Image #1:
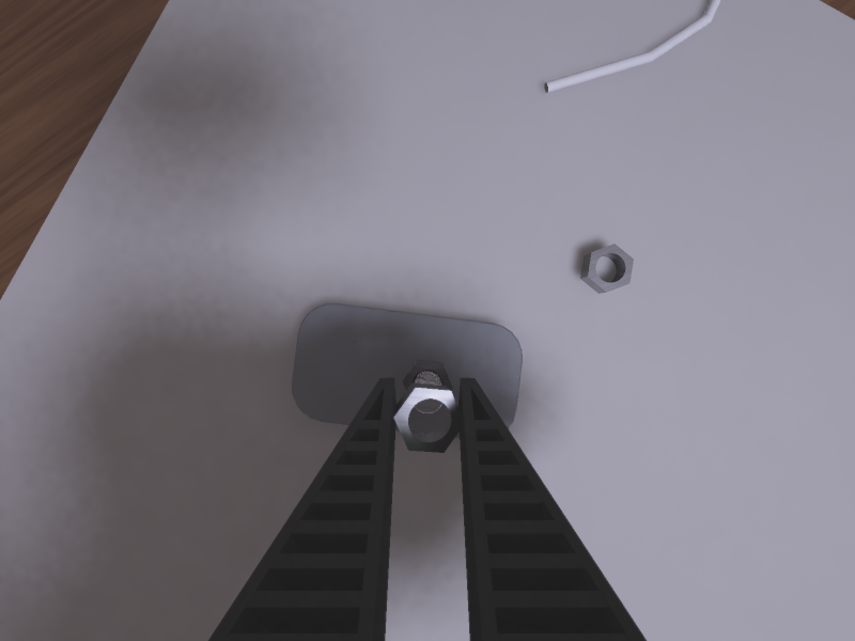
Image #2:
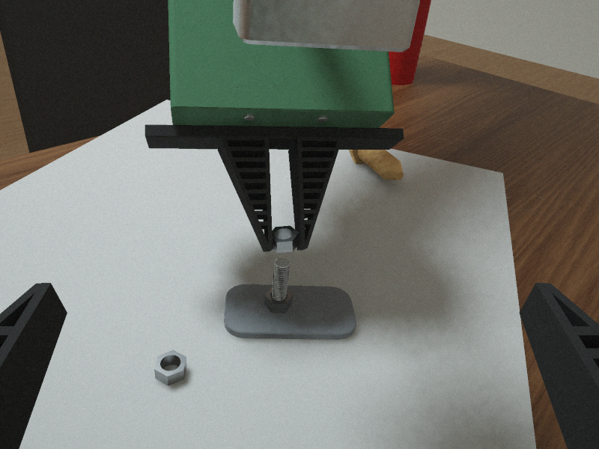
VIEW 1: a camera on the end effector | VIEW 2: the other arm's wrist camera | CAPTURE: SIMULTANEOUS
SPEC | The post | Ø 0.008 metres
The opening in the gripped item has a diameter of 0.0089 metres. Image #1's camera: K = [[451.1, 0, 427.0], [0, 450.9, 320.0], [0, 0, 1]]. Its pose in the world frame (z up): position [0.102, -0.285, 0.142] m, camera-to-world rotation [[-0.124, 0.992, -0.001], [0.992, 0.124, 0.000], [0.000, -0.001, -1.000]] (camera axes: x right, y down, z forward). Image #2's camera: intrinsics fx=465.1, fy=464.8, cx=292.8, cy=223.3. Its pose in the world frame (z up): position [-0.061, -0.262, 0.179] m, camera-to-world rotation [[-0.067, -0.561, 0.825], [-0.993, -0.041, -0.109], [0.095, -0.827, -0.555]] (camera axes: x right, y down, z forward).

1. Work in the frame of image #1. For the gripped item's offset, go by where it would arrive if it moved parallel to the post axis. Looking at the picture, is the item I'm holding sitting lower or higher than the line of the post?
lower

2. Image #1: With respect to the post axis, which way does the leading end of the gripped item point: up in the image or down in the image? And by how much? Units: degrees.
0°

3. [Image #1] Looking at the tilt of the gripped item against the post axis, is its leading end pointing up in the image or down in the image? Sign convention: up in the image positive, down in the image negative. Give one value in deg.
0

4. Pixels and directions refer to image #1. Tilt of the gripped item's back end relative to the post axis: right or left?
Right

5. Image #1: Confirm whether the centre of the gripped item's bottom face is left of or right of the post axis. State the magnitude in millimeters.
Left, 0.5 mm
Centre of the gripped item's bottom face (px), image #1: [425, 413]
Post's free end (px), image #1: [427, 397]
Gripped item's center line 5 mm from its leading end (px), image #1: [428, 418]
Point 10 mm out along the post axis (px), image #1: [427, 405]
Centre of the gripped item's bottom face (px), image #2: [284, 244]
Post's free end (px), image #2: [282, 262]
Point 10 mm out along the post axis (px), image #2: [284, 246]
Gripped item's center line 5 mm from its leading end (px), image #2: [283, 236]
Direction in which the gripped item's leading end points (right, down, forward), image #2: [0.05, 0.82, 0.57]
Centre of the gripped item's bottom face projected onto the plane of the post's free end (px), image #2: [282, 260]
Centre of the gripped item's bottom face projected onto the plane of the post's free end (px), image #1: [425, 405]

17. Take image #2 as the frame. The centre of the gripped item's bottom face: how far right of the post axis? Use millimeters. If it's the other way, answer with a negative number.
0.1
